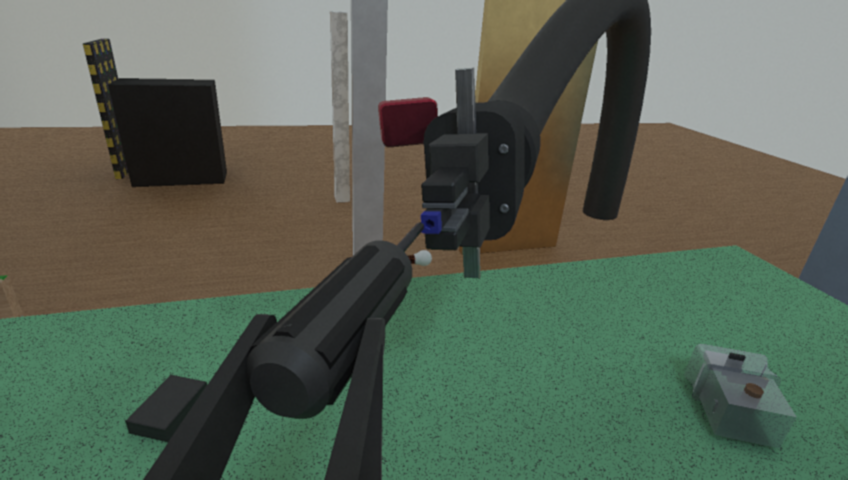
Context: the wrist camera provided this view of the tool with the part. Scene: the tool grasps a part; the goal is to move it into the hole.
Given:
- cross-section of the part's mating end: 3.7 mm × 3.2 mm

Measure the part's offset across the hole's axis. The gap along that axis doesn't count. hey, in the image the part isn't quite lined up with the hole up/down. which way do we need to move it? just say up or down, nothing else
down
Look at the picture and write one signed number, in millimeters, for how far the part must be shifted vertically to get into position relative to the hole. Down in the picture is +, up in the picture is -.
+3.5 mm
